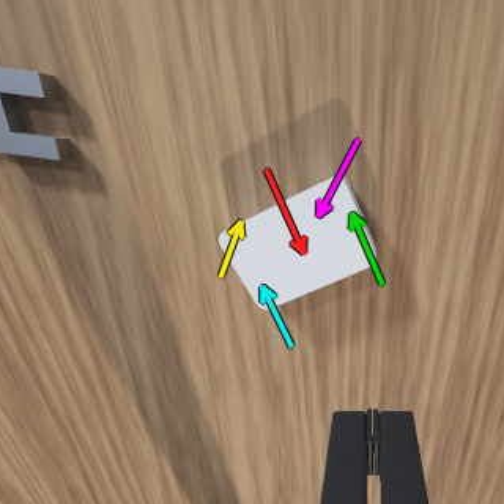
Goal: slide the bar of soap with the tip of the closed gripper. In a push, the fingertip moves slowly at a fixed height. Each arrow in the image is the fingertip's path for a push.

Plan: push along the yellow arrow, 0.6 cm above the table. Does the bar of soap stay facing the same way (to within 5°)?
No

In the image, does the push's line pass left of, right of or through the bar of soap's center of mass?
Left of it

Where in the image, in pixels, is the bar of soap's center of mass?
[301, 244]

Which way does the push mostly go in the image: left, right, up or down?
up
